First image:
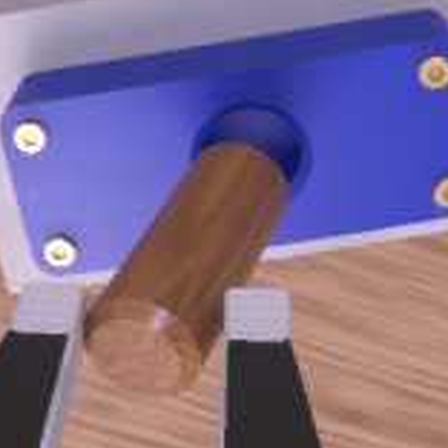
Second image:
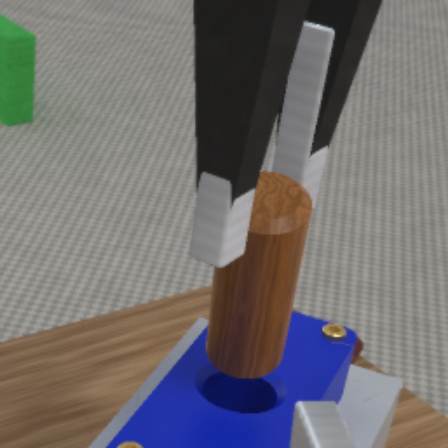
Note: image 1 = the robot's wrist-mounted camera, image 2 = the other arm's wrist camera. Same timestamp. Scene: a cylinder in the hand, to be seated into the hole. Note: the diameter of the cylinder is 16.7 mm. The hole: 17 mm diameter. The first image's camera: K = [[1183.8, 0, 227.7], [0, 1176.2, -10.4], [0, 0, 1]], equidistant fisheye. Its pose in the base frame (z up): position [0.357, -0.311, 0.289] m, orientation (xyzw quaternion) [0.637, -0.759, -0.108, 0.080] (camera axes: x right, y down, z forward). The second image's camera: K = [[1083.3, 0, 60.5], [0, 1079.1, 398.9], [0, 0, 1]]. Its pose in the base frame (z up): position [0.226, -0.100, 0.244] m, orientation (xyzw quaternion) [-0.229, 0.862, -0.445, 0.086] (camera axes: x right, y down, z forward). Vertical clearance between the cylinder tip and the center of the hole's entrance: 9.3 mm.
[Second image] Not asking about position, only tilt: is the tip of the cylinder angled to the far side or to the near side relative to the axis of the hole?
Far side
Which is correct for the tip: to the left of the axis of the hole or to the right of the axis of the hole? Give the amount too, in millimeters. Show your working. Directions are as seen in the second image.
Tip at (243, 354), hole at (240, 385)
Gap along the axis ≈ 9.3 mm
Pushed straight in, it lands at (237, 388)
Its miss has a component of 2.8 px left
Scale that way ≈ 4.53 px/mm
Offset = 2.8 / 4.53 = 0.6 mm
So: Left, 0.6 mm
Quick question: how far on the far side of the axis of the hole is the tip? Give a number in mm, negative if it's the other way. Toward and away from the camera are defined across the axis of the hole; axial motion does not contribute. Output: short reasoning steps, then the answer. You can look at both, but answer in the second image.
The second image: tip at (243, 354), hole at (240, 385)
The first image: tip at (241, 182), hole at (251, 159)
Let g be the gap along the axis, d the offset away from the second image's camera, and s the offset to the right in the second image
s ≈ -0.6 mm
In the second image it looks 6.9 mm out along the axis: 0.83 g + 0.56 d = 6.9
In the first image it looks -1.5 mm across the axis (right is positive): 0.91 d + 0.41 s = -1.5
Solving: g = 9.2 mm, d = -1.4 mm
So: -1.4
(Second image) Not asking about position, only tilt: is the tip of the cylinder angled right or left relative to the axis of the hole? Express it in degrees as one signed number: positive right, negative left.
1
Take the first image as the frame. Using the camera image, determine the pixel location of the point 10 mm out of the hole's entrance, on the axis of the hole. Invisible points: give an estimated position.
(251, 184)
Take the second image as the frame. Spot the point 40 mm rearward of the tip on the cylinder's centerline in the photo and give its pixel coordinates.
(263, 221)
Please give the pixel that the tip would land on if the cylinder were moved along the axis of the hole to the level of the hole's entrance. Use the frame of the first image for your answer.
(242, 159)
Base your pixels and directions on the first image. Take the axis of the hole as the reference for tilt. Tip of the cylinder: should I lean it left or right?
Left.
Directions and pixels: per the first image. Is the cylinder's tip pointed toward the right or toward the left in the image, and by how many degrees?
Toward the right, 17°
